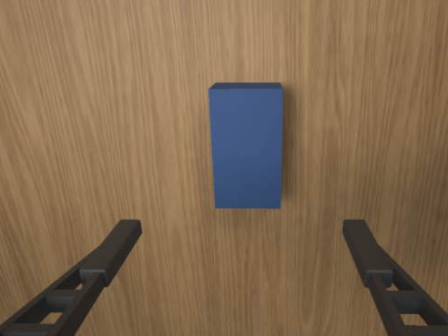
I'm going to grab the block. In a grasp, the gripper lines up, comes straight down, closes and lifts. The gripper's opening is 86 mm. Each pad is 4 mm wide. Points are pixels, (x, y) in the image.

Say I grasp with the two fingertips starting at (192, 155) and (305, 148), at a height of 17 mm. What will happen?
It's held firmly, and lifts cleanly.
